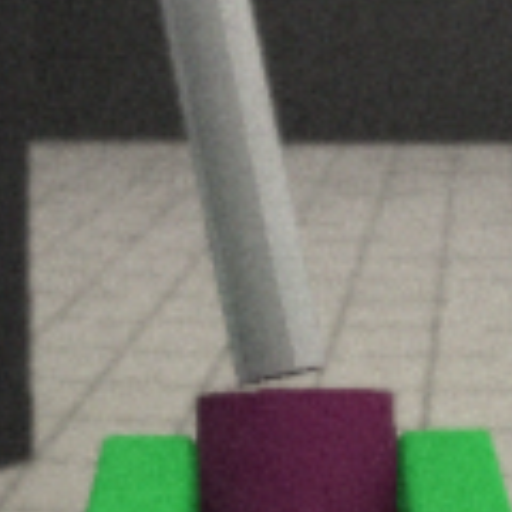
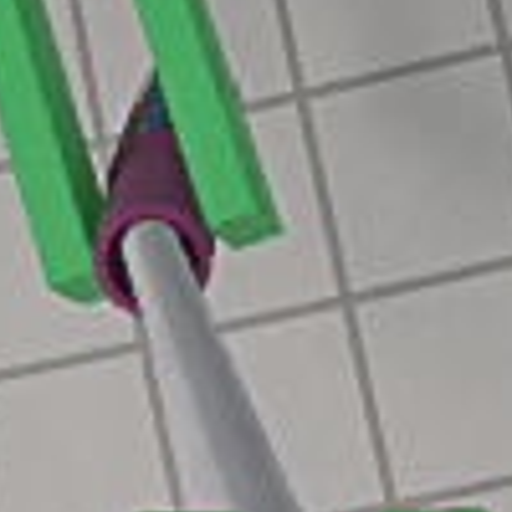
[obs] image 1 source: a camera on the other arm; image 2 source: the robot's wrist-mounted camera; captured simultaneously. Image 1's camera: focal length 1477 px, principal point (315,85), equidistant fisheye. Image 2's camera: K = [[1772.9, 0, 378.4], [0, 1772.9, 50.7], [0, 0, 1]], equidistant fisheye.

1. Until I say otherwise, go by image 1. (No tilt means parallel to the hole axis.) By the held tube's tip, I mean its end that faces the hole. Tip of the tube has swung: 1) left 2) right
2
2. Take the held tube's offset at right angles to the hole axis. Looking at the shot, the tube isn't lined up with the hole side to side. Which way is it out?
Left
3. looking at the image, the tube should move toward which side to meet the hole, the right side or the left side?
the right side
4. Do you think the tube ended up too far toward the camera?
Yes
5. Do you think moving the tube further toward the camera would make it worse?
Yes
